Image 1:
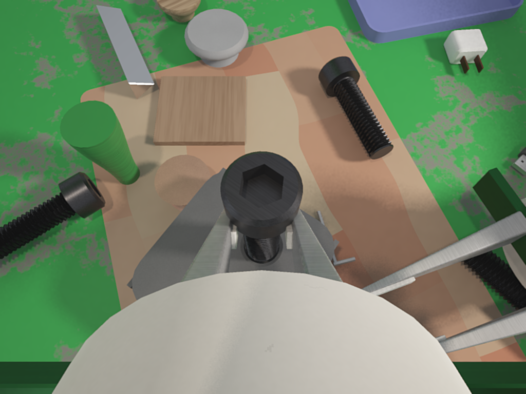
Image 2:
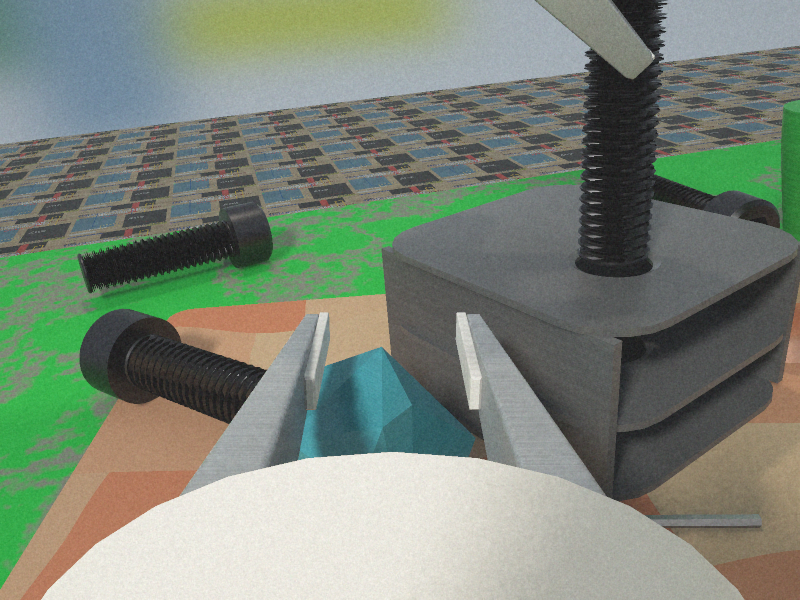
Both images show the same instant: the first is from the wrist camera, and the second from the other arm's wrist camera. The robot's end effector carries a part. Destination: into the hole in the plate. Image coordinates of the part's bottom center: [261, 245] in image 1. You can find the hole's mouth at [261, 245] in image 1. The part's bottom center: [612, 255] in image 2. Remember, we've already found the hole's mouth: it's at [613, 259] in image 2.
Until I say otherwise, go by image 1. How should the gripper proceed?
It's lined up and straight, so guide it straight in.
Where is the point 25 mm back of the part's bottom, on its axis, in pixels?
[261, 233]
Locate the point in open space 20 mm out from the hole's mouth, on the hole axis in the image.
[261, 236]
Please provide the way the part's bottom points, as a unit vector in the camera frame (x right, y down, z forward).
[0.00, 0.38, 0.93]
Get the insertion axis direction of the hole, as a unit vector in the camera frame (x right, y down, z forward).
[0.00, 0.38, 0.93]
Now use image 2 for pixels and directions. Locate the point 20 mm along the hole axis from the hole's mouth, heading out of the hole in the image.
[617, 192]
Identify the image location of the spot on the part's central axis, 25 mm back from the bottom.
[617, 170]
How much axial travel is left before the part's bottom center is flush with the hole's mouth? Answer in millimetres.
1.3 mm
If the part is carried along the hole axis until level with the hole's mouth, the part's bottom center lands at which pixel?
[612, 259]
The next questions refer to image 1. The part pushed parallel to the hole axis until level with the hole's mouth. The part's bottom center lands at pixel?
[261, 245]
